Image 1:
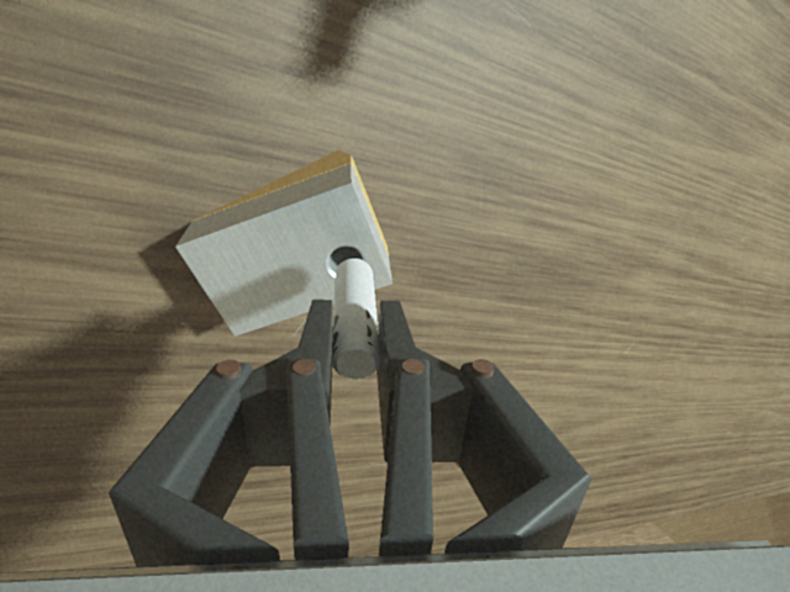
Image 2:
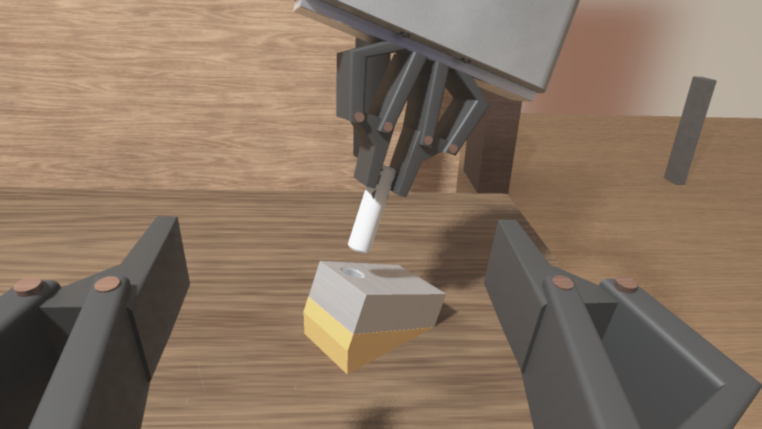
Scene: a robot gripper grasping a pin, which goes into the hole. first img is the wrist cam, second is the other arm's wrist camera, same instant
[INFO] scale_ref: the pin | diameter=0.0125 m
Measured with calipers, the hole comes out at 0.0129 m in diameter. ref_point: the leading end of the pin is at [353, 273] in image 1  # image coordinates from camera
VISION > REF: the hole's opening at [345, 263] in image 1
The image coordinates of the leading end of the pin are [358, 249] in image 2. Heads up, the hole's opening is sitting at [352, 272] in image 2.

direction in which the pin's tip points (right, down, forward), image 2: [-0.31, 0.94, 0.16]
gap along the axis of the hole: 14.6 mm
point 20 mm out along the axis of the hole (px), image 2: [363, 239]
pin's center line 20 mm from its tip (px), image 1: [354, 306]
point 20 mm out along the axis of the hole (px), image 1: [345, 291]
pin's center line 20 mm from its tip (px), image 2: [369, 214]
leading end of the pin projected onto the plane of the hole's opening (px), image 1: [353, 253]
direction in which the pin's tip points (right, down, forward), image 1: [-0.08, -0.53, 0.84]
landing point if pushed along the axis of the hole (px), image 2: [350, 274]
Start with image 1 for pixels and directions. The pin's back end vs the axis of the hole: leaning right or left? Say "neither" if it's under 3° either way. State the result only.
neither
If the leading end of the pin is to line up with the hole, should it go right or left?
left
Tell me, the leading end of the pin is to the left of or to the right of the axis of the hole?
right
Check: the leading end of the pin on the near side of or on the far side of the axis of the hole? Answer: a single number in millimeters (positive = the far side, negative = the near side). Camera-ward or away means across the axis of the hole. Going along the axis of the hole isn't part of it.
-3.9
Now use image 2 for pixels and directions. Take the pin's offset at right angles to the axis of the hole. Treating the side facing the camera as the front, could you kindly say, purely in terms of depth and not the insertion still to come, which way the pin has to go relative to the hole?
Toward the back
